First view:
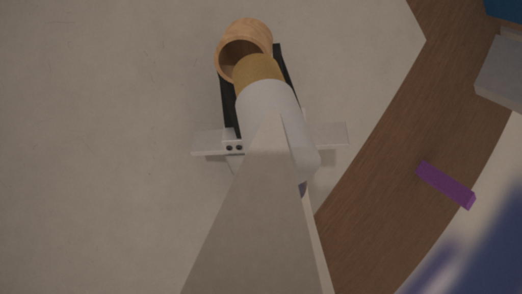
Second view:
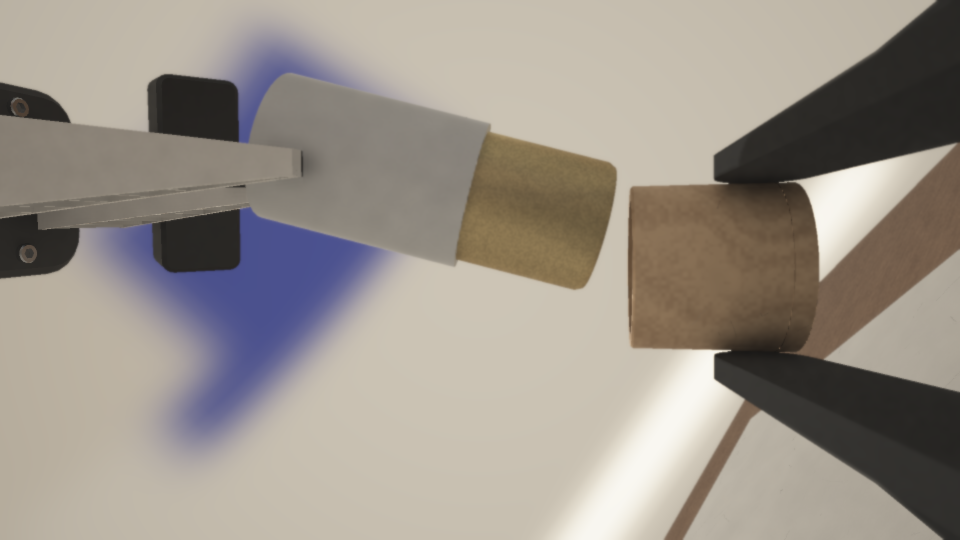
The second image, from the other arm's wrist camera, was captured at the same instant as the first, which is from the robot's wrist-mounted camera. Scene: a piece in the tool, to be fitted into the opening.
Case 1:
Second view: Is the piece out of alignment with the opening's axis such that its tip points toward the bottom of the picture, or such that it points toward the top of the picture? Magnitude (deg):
15° down

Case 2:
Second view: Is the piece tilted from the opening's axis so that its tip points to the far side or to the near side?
Far side

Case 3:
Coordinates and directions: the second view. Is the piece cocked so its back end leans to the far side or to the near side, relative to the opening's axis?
Near side

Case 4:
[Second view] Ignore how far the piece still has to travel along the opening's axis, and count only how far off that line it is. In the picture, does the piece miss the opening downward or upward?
It misses upward in the picture.

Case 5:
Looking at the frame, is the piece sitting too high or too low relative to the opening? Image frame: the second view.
Too high

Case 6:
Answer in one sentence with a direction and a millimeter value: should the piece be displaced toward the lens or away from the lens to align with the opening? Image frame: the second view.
It should be displaced 4.0 mm away from the lens.

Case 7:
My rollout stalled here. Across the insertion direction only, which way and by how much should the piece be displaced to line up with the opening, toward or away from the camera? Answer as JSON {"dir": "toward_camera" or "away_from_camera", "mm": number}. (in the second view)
{"dir": "away_from_camera", "mm": 4.0}
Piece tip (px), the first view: [255, 72]
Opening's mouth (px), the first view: [241, 61]
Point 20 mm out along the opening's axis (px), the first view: [236, 79]
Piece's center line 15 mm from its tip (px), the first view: [261, 89]
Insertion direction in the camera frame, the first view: [0.08, -0.68, 0.73]
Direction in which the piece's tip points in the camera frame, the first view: [-0.20, -0.76, 0.61]
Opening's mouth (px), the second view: [629, 267]
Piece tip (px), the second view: [597, 228]
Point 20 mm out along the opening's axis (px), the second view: [529, 267]
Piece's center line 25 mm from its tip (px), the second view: [472, 196]
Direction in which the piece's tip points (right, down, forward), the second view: [0.97, 0.25, -0.02]
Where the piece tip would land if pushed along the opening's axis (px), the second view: [630, 227]
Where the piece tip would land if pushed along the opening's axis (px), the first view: [256, 66]
